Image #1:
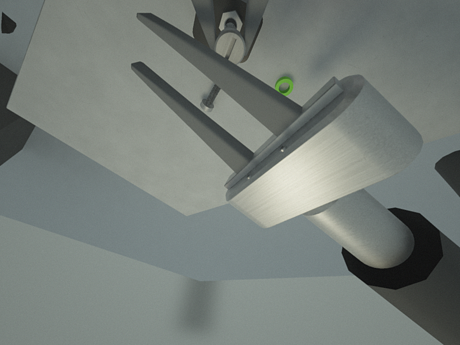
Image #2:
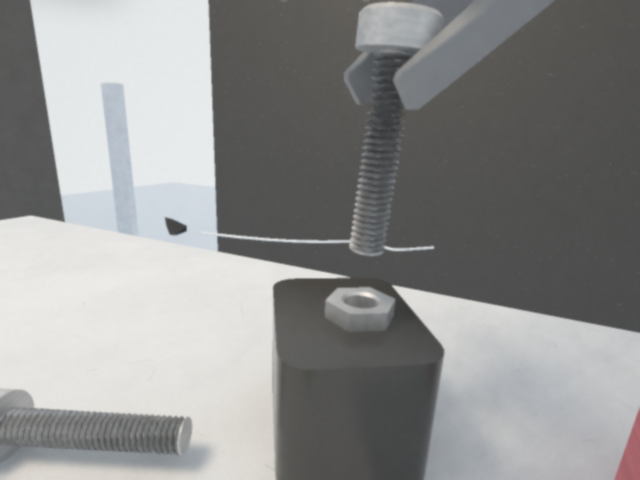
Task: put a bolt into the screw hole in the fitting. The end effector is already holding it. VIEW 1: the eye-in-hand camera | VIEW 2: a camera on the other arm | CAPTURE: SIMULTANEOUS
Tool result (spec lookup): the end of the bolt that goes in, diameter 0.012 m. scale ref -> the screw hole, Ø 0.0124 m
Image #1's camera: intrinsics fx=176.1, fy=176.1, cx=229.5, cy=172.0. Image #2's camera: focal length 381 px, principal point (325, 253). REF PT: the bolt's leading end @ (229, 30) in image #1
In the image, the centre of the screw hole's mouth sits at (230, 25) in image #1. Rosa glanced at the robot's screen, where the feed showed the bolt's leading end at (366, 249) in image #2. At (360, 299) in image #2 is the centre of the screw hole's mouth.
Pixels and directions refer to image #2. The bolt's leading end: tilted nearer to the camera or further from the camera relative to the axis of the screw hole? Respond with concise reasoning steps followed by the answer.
If it were straight, the bolt would be seen about 74° from end-on
It's seen about 70° from end-on
Its rear end leans 74 - 70 = 4° nearer to the camera, so its leading end points further from the camera
Final answer: Further
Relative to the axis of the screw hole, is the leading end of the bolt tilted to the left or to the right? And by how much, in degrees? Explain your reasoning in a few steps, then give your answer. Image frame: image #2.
Leading end at (366, 249)
50 mm back along its center line: (390, 88)
If it were straight, that would be at (379, 88)
The difference has a component of 10.4 px to the right
At about 3.44 px/mm, that's 10.4 / 3.44 = 3.0 mm
Its rear end leans asin(3.0 / 50) = 3° that way, so its leading end points to the left
Final answer: Left, 3°
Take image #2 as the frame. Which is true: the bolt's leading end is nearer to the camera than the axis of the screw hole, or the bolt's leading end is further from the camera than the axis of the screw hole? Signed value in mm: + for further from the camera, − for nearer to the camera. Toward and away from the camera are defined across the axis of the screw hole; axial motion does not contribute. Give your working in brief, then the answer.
Leading end at (366, 249), screw hole at (360, 299)
Gap along the axis ≈ 18.9 mm
Pushed straight in, it lands at (362, 301)
Its miss has a component of 1.3 px nearer to the camera
Scale that way ≈ 1.15 px/mm
Offset = 1.3 / 1.15 = 1.1 mm
Final answer: -1.1
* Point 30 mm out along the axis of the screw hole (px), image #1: (227, 32)
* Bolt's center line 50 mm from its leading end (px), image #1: (229, 43)
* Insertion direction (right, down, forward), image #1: [0.10, -0.75, 0.66]
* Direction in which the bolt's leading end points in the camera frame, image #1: [0.00, -0.75, 0.66]
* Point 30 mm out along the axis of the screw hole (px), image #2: (367, 216)
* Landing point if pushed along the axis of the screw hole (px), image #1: (231, 26)
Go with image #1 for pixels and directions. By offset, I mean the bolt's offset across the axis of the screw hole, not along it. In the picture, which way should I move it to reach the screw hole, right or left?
left
